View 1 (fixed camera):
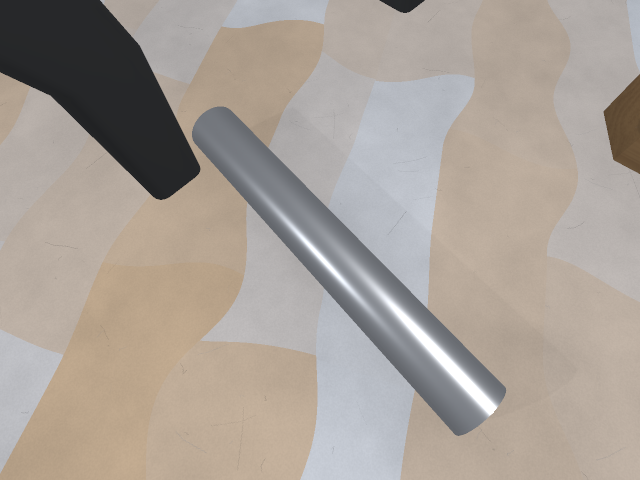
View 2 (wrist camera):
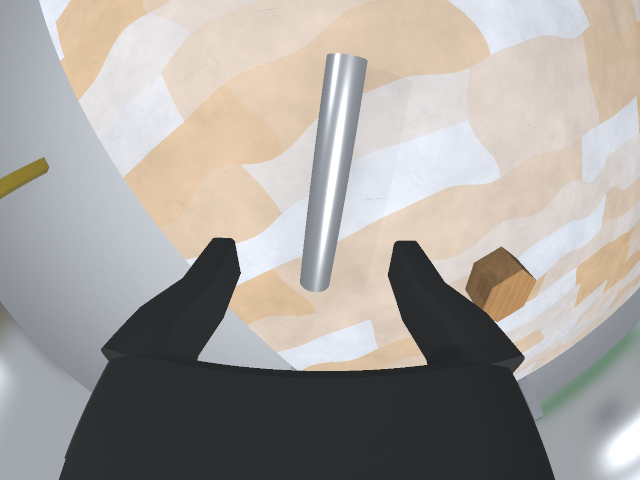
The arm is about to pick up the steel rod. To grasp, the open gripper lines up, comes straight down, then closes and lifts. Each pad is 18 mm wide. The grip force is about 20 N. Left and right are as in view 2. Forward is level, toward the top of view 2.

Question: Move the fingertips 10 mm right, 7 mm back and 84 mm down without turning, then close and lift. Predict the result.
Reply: The fingers miss it, and close on air.

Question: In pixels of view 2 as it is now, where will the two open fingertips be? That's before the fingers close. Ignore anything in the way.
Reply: [286, 196] and [374, 198]

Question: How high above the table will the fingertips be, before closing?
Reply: 35 mm

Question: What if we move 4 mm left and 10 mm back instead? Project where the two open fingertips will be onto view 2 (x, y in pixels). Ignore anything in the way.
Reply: [234, 278] and [378, 280]

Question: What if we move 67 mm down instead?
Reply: [267, 196] and [365, 197]

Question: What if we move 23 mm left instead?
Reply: [187, 257] and [331, 260]

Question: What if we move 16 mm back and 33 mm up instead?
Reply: [224, 352] and [402, 355]
